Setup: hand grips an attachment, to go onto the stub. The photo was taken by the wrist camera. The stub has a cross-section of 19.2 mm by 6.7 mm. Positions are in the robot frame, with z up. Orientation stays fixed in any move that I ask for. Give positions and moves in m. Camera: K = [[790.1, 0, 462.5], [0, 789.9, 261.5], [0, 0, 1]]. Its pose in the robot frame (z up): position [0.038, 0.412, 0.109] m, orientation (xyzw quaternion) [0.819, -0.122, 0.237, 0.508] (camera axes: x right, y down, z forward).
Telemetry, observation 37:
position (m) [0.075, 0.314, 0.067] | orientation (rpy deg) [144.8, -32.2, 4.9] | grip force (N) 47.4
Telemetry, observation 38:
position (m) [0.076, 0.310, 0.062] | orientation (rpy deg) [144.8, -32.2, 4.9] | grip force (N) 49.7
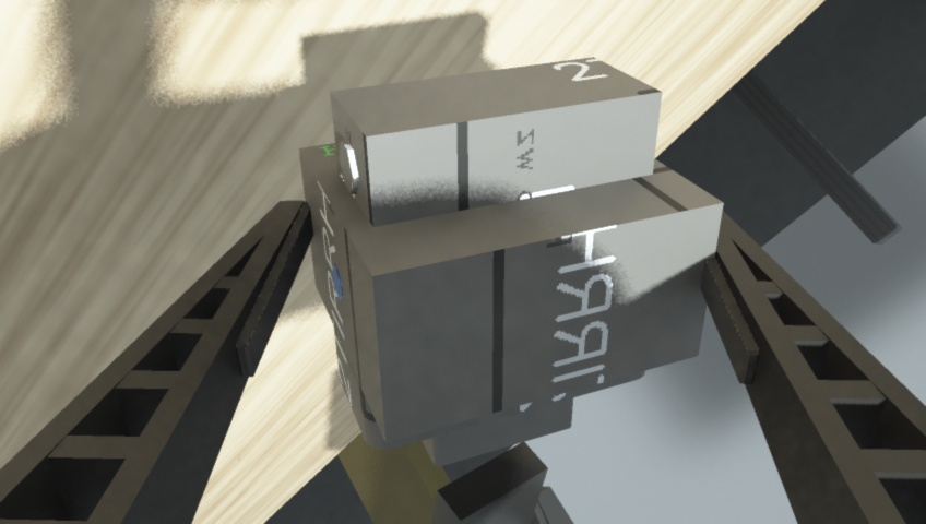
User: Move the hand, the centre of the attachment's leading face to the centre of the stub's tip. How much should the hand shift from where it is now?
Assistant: [-0.002, -0.010, 0.006]
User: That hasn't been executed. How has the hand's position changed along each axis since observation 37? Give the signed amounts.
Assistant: [0.001, -0.004, -0.005]
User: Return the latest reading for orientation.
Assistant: [144.8, -32.2, 4.9]
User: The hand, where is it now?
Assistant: [0.076, 0.310, 0.062]
